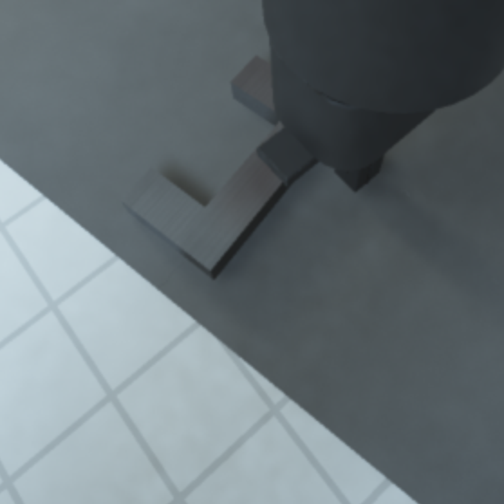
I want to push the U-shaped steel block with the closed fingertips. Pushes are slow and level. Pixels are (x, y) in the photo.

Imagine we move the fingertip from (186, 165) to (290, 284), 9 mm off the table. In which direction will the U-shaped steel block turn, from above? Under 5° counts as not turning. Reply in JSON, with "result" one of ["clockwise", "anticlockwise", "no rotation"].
{"result": "anticlockwise"}
